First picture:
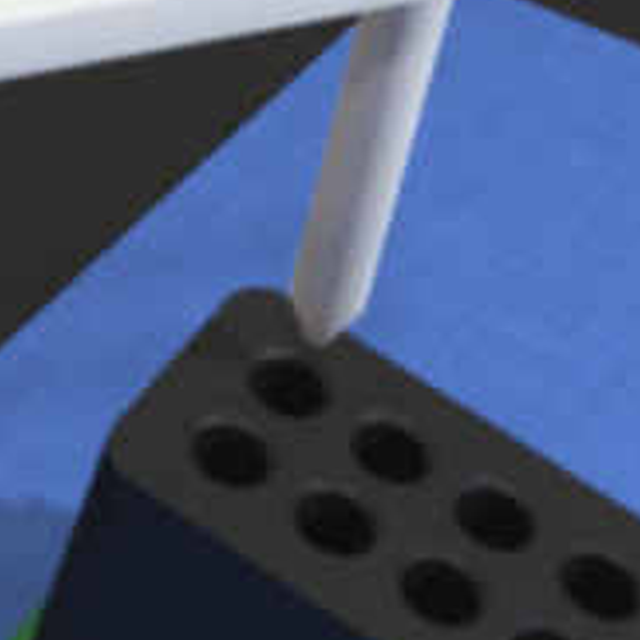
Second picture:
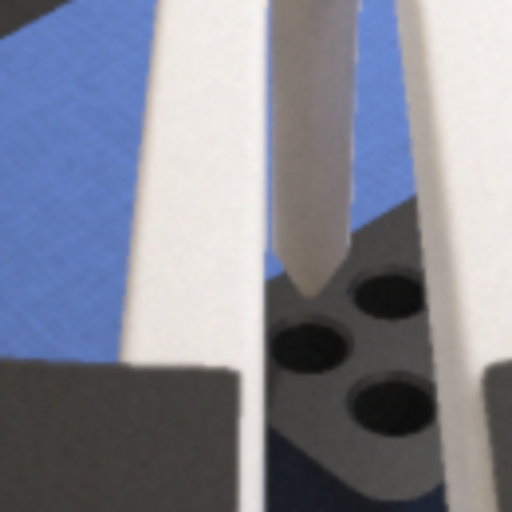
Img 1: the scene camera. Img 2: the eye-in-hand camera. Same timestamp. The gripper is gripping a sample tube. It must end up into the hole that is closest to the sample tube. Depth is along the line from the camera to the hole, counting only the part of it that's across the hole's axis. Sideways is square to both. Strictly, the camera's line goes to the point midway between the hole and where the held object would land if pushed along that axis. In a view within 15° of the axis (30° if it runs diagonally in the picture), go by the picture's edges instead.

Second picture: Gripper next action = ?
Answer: Swing the sample tube's tail end 7° to the far side, pivoting on its tip. Shift the sample tube 1.0 mm to the near side. Then guide it straight in.

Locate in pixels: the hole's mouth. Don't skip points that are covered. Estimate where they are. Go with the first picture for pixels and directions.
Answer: (290, 382)

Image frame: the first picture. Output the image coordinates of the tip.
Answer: (315, 339)

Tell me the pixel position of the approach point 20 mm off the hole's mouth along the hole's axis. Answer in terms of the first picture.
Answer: (331, 284)

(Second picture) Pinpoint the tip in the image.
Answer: (309, 290)

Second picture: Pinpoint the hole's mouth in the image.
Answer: (308, 343)

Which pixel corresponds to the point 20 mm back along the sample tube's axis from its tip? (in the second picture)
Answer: (311, 184)

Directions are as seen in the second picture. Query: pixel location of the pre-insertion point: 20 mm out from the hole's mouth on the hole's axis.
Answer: (310, 232)

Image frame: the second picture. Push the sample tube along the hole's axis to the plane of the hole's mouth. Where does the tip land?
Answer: (309, 338)

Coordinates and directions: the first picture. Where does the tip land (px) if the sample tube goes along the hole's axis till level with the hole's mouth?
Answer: (297, 382)

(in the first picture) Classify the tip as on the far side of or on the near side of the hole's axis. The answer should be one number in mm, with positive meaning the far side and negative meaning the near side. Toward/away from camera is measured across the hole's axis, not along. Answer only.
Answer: 0.6

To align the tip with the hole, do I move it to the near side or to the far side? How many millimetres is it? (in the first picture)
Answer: near side, 0.6 mm
